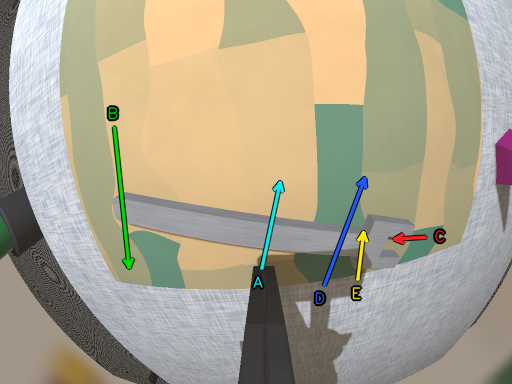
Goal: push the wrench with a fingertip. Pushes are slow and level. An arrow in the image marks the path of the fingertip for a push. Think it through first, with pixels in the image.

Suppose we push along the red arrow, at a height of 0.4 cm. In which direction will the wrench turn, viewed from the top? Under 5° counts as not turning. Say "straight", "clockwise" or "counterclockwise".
Center of mass: (285, 234)
Path: (425, 237) to (394, 239)
Looking along the push, its line passes 0.5 cm left of the center of mass.
The fingertip meets that side 58° from head-on, so it slides along it, and the force ends up near the center of mass.
Answer: straight
